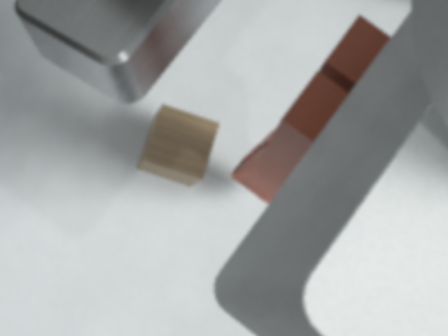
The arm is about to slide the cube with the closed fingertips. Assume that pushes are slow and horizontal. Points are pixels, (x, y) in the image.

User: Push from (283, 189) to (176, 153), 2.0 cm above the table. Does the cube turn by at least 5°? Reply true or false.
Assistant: true
